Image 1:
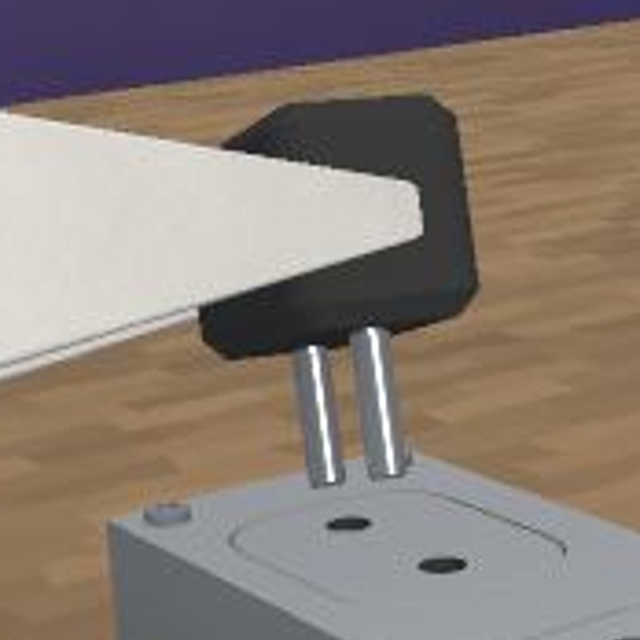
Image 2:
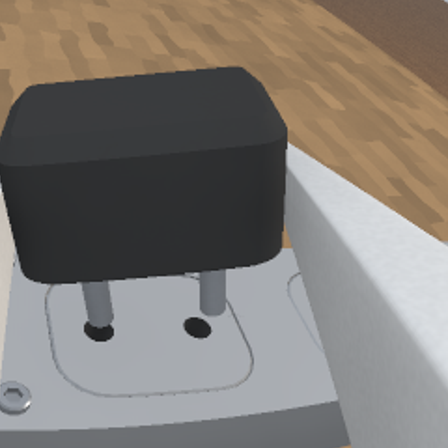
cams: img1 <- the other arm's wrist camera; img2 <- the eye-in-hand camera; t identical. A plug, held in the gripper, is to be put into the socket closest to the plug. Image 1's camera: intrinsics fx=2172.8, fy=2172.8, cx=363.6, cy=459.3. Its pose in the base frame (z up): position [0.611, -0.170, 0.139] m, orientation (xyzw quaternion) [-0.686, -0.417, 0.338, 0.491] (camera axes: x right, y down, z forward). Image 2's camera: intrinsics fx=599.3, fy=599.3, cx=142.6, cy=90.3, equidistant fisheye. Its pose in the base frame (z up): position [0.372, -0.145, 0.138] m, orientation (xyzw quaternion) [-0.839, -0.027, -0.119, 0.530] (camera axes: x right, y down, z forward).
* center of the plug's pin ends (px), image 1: (357, 483)
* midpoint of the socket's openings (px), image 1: (394, 544)
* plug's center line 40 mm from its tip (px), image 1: (309, 131)
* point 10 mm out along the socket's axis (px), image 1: (389, 460)
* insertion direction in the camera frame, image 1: [0.05, 0.96, 0.29]
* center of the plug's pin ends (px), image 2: (157, 315)
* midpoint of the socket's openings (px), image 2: (149, 329)
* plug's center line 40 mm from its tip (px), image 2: (137, 101)
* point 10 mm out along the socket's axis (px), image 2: (163, 291)
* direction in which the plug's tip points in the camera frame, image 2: [0.08, 0.92, 0.40]
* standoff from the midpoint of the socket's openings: 7.8 mm
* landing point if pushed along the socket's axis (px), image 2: (146, 344)
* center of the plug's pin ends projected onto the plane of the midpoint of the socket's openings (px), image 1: (361, 548)
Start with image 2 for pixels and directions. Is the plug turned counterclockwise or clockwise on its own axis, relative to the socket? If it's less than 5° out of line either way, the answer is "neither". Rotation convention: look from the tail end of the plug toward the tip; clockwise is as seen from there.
clockwise
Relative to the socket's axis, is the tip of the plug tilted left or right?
right
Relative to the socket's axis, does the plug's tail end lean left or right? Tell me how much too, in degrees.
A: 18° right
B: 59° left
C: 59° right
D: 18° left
D
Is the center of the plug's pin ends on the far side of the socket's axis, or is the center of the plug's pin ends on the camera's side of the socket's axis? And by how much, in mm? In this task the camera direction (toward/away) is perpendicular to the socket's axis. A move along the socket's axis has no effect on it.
camera's side, 3.8 mm
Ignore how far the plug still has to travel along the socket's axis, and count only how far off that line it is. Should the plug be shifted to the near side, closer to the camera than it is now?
No
